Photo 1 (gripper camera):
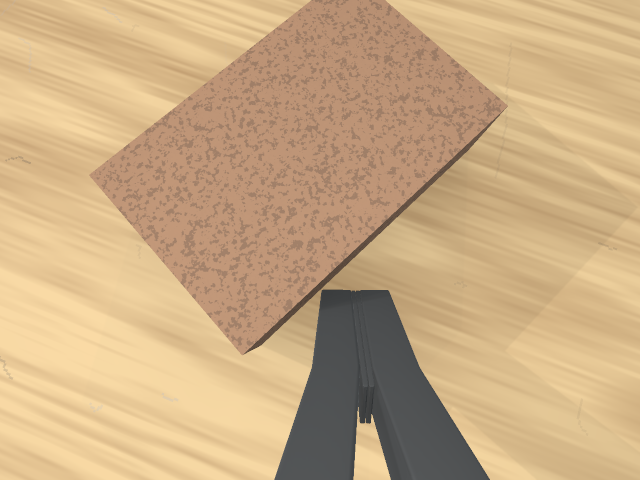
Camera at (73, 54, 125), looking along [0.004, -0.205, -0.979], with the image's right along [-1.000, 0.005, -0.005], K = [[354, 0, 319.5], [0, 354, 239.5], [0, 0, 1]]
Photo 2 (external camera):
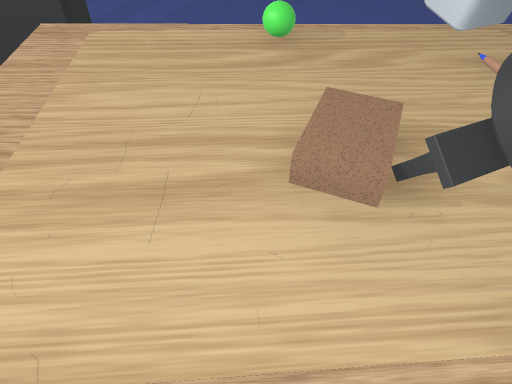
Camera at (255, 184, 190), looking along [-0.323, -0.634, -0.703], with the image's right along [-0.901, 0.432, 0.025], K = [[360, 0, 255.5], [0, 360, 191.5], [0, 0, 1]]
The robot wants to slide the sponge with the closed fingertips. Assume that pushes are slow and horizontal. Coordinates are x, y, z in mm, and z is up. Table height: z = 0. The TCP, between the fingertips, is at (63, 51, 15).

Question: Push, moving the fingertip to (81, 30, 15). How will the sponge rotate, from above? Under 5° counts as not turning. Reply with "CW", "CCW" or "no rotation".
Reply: CW
